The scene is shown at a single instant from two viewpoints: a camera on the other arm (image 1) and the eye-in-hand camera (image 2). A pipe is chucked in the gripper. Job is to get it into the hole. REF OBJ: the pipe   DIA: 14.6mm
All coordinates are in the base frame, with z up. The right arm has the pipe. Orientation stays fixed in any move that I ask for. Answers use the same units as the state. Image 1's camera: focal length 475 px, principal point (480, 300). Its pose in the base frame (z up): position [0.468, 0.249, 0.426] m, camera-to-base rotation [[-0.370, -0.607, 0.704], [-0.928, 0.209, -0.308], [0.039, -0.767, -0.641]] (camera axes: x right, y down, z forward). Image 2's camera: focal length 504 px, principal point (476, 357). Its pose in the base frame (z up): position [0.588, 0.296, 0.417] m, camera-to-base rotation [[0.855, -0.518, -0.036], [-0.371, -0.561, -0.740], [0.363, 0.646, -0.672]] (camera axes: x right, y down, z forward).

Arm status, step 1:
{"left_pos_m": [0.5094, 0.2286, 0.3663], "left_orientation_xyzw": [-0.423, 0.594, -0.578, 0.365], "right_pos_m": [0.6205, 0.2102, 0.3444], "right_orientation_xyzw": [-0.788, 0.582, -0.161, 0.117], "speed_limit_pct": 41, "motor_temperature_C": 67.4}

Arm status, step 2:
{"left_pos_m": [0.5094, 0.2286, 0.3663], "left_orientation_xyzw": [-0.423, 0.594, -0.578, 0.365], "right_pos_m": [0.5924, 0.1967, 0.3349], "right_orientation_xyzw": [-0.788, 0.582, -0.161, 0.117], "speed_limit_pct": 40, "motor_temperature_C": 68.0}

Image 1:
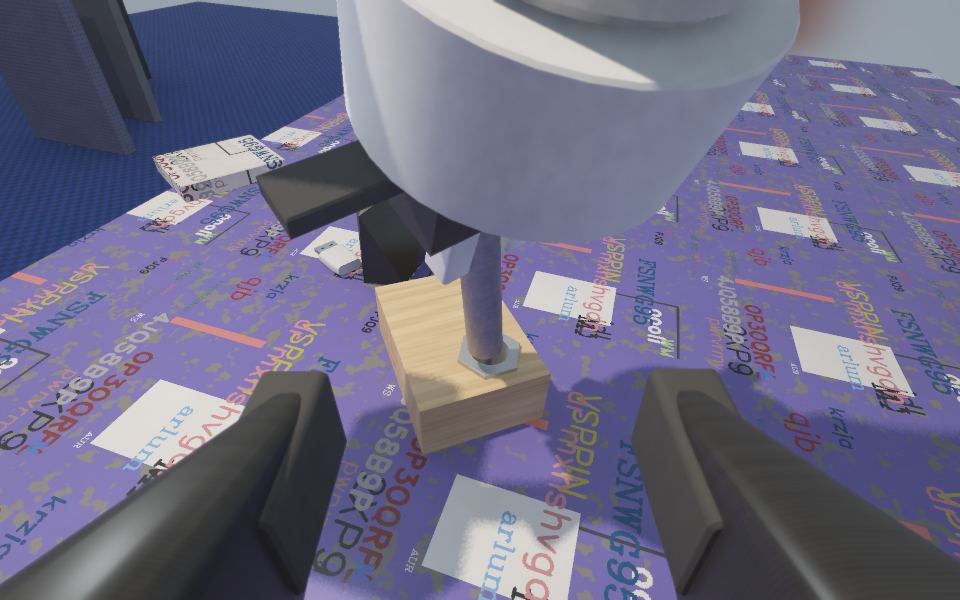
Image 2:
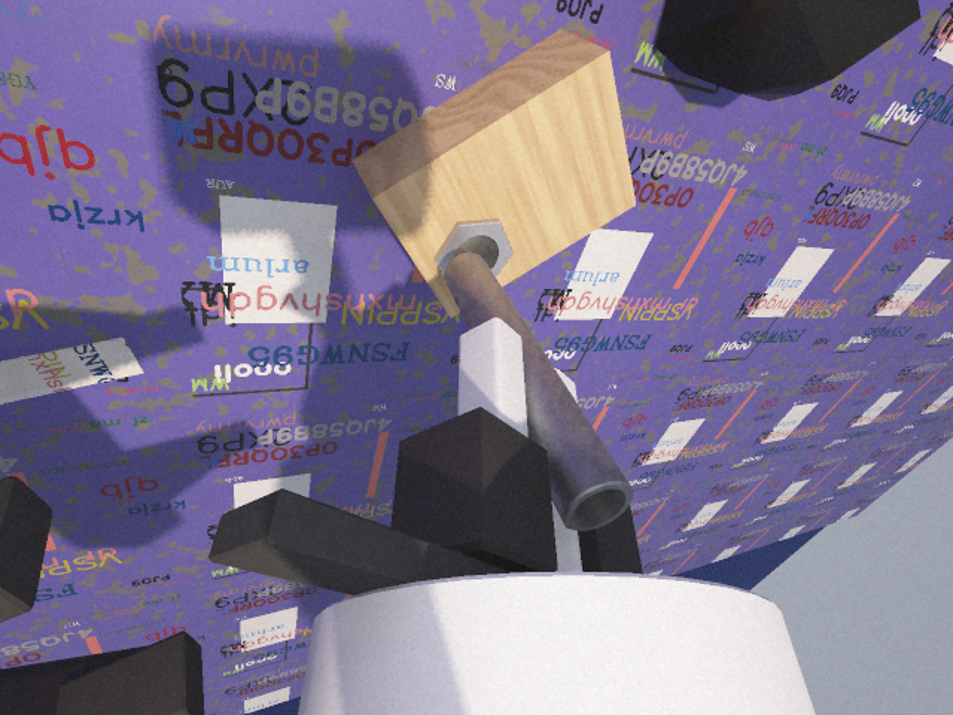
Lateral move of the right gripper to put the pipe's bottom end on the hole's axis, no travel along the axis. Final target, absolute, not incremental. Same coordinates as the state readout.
[0.5986, 0.1914, 0.3349]
